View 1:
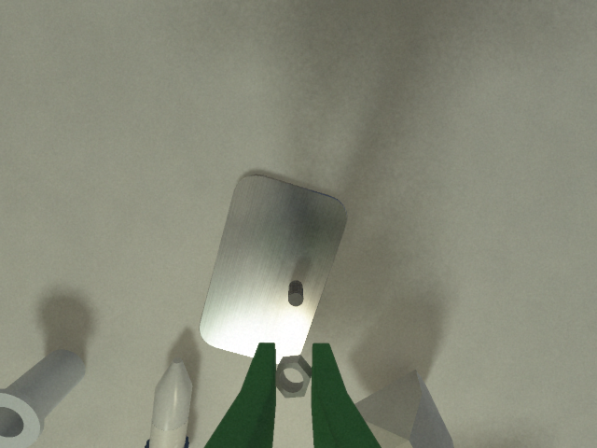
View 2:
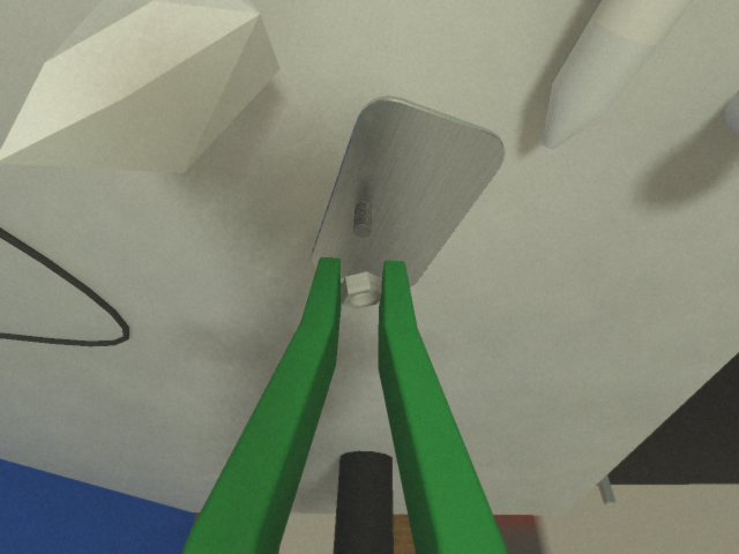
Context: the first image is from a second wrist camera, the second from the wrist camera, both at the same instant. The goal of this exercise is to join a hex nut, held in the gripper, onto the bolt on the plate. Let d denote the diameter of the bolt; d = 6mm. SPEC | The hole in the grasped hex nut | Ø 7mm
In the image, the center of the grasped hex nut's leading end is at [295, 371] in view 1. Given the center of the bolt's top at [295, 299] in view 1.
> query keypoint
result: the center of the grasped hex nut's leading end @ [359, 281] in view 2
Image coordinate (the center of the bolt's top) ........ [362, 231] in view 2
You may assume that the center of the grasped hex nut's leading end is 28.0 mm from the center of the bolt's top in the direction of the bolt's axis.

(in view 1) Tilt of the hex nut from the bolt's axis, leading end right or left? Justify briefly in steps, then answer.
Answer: Leading end at [295, 371]
10 mm back along its center line: [287, 390]
If it were straight, that would be at [295, 397]
The difference has a component of 8.1 px left
At about 3.82 px/mm, that's 8.1 / 3.82 = 2.1 mm
Its back end leans asin(2.1 / 10) = 12° that way, so its leading end points right
Answer: right
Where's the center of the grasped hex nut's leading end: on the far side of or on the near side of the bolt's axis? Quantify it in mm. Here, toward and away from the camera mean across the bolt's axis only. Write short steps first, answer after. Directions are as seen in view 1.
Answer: View 1: leading end at [295, 371], bolt at [295, 299]
View 2: leading end at [359, 281], bolt at [362, 231]
Let g be the gap along the axis, d the offset away from view 1's camera, and s the offset to the right in view 1
s ≈ -0.2 mm
In view 1 it looks 20.4 mm out along the axis: 0.44 g + 0.9 d = 20.4
In view 2 it looks 12.9 mm out along the axis: 0.69 g - 0.72 d + 0.01 s = 12.9
Solving: g = 28.0 mm, d = 9.0 mm
Answer: far side, 9.0 mm
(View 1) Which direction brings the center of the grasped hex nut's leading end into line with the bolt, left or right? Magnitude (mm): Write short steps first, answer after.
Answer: Leading end at [295, 371], bolt at [295, 299]
Gap along the axis ≈ 28.0 mm
Pushed straight on, it lands at [295, 321]
Its miss has a component of 0.5 px left
Scale that way ≈ 2.64 px/mm
Offset = 0.5 / 2.64 = 0.2 mm
Answer: right, 0.2 mm
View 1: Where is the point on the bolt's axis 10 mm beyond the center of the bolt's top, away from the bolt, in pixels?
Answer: [295, 312]
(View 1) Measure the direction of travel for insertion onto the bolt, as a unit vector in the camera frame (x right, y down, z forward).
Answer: [0.01, -0.23, 0.97]
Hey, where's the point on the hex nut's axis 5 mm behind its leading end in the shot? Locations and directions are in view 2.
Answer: [363, 299]
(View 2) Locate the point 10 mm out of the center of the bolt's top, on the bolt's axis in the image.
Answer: [360, 254]
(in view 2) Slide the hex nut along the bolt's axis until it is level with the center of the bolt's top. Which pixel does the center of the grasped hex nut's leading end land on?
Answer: [363, 210]
